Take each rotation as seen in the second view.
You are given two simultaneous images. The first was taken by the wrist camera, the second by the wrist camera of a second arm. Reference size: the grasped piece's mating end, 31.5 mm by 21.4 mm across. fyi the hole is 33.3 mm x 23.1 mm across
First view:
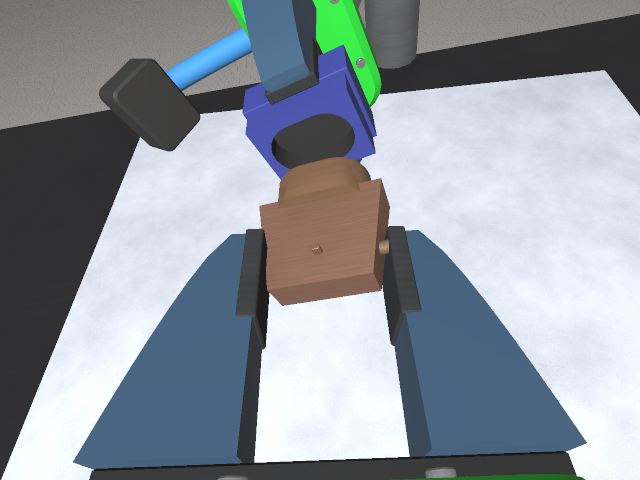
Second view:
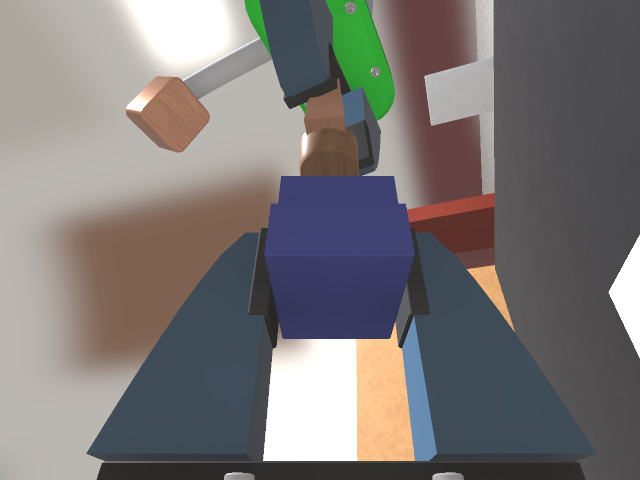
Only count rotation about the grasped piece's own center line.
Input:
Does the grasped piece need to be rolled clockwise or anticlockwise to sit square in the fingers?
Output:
Anticlockwise
